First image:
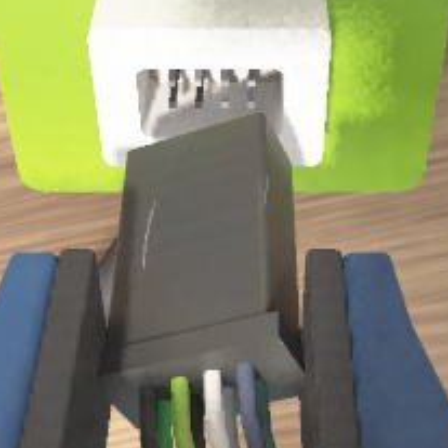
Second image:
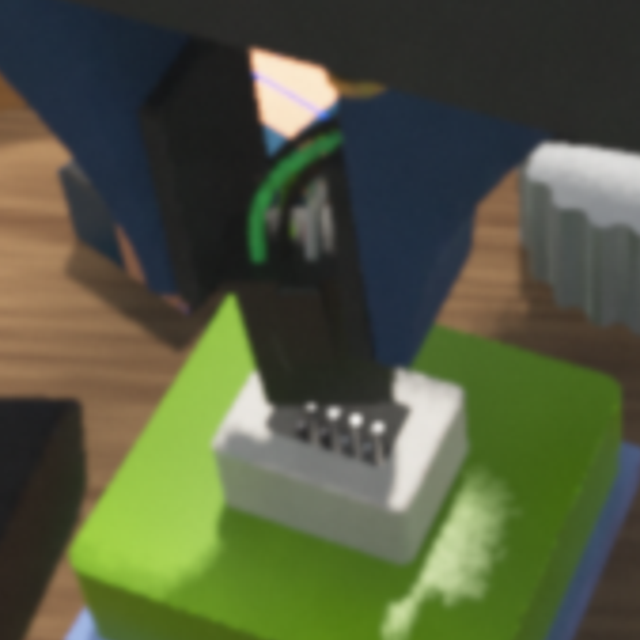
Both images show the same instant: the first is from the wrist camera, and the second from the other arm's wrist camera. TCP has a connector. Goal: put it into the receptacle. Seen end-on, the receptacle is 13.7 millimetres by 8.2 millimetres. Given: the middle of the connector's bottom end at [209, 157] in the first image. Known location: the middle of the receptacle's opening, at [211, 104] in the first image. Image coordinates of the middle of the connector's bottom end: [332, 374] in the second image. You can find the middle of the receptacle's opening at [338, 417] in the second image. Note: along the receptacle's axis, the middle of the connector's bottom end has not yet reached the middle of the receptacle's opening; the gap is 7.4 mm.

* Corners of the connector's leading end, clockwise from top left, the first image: [123, 149], [263, 108], [293, 164], [161, 201]
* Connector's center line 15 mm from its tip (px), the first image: [205, 298]
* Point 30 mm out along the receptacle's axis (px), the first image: [198, 369]
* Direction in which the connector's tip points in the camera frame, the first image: [-0.01, -0.72, 0.69]
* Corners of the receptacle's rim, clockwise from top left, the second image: [295, 368], [415, 406], [382, 468], [260, 428]
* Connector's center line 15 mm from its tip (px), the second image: [312, 290]
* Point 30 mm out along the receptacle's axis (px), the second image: [309, 224]
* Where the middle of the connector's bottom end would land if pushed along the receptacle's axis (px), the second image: [338, 418]
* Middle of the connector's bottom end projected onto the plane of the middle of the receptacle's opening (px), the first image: [212, 105]
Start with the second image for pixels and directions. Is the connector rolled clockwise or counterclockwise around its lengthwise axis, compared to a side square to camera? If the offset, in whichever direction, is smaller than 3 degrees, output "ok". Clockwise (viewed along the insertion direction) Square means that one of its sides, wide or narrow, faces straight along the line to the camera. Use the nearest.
Clockwise
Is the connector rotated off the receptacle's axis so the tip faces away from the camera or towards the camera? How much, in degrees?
5 degrees away
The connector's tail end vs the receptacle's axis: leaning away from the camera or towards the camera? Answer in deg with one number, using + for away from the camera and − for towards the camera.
-5
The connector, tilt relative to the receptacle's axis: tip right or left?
Right
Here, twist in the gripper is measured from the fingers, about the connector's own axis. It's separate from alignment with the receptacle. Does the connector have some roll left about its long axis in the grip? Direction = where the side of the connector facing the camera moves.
No
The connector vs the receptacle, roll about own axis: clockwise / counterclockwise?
Counterclockwise
